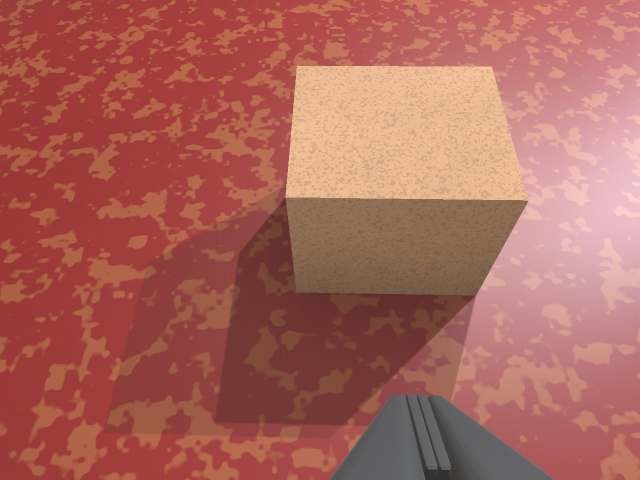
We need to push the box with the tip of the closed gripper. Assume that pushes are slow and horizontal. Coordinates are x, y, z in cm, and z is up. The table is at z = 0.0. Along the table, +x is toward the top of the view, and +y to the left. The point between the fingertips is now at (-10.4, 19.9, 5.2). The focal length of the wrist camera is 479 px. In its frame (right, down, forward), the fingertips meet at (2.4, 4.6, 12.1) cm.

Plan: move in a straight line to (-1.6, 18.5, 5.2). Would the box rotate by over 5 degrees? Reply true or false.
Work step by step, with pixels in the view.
The push goes from (414, 423) to (425, 164).
In the view, it goes mostly up.
The center of mass is at (389, 184). Projected to the push's height, it's at (395, 148).
The push's line passes right of the center of mass.
Pushing up, right of the center of mass, turns it counterclockwise.
Answer: true
